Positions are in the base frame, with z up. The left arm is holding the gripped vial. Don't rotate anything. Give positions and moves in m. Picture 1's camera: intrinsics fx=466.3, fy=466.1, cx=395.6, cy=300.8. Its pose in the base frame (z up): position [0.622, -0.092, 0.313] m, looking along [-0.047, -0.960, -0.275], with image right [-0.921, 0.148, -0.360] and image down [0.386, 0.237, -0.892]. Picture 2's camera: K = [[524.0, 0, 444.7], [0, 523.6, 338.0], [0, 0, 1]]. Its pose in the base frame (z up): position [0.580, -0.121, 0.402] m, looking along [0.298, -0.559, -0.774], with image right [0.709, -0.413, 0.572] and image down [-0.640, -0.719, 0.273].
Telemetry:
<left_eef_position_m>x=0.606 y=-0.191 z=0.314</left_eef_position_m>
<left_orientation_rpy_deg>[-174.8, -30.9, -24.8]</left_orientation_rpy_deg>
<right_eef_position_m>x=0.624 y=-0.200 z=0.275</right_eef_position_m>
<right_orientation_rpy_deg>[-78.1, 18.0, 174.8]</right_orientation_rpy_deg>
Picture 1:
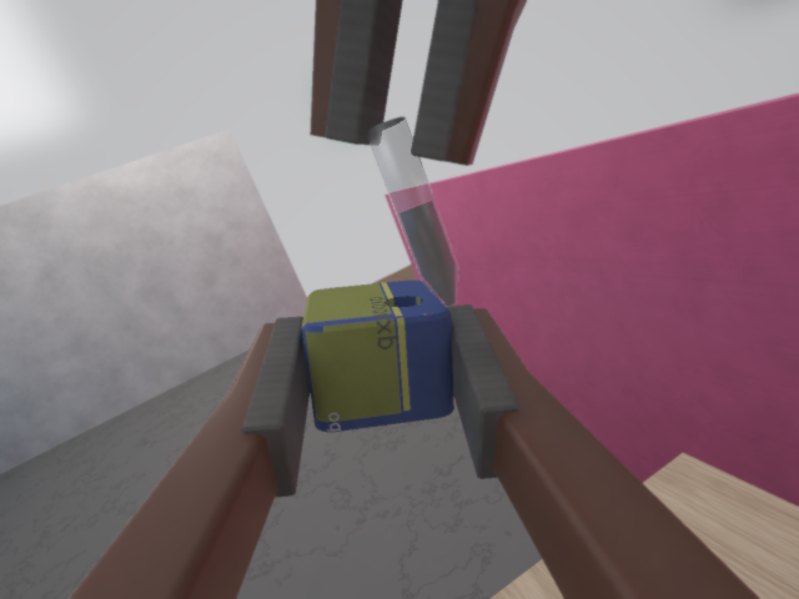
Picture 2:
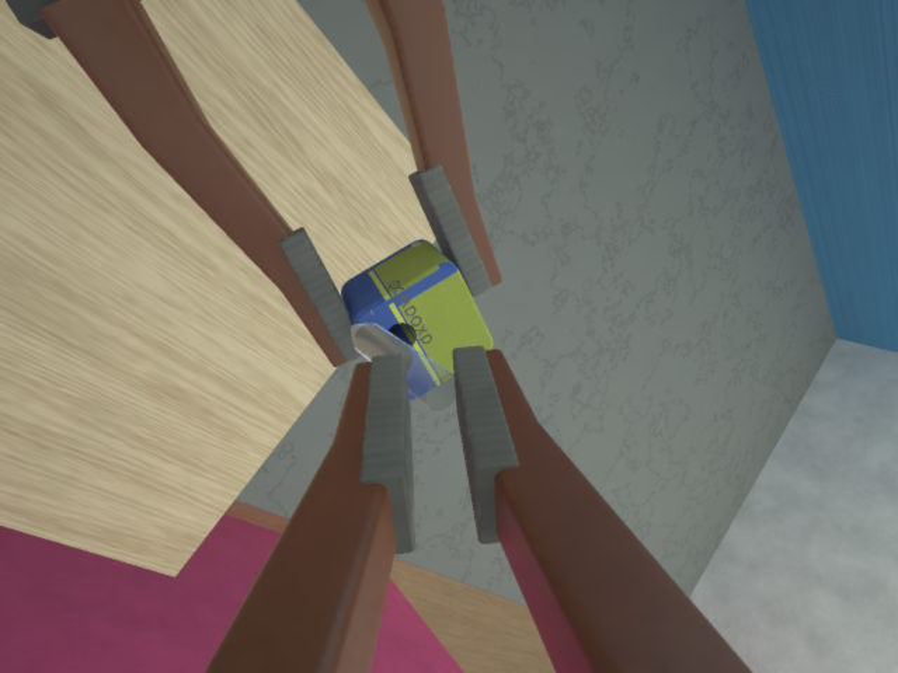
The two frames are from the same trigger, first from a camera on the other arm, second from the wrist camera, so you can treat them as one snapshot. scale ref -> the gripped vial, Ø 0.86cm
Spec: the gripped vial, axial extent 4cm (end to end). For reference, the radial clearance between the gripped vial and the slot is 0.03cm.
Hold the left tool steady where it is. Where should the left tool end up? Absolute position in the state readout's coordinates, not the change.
x=0.606 y=-0.191 z=0.314
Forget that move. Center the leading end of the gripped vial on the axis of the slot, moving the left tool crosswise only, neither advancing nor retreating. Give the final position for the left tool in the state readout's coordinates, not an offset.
x=0.615 y=-0.201 z=0.317
